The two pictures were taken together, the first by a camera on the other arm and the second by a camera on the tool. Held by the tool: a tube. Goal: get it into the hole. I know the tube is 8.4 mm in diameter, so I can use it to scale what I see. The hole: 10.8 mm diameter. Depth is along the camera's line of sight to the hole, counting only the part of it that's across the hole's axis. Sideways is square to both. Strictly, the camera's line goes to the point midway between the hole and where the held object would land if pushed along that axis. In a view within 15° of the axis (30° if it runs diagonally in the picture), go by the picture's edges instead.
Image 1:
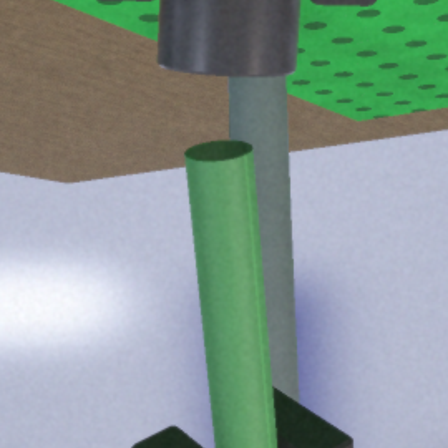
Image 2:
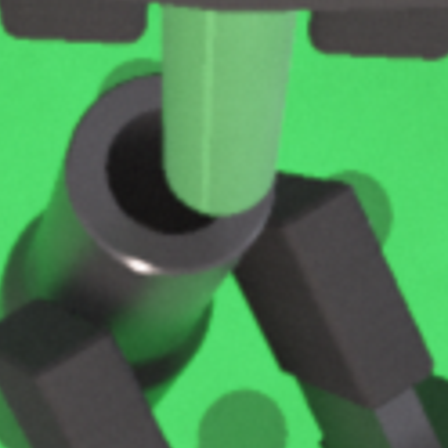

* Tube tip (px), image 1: (218, 150)
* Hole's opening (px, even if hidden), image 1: (226, 68)
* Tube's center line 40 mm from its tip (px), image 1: (244, 431)
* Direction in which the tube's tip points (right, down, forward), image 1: [-0.08, -0.96, -0.27]
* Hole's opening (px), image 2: (171, 170)
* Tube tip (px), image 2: (220, 161)
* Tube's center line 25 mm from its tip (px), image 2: (227, 28)
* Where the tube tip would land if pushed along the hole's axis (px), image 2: (197, 200)
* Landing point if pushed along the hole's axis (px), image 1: (222, 71)
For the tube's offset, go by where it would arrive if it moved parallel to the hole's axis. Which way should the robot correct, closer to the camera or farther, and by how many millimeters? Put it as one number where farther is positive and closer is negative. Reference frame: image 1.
+3 mm
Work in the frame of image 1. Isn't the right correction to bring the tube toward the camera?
No
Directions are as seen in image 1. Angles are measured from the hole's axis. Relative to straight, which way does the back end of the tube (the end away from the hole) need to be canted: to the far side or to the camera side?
Camera side
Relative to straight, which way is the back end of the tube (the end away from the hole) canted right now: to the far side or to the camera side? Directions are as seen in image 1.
Far side
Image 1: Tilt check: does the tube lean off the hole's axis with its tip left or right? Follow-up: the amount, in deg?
Left, 8 degrees
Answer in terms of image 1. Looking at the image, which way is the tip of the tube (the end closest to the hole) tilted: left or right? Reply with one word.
left
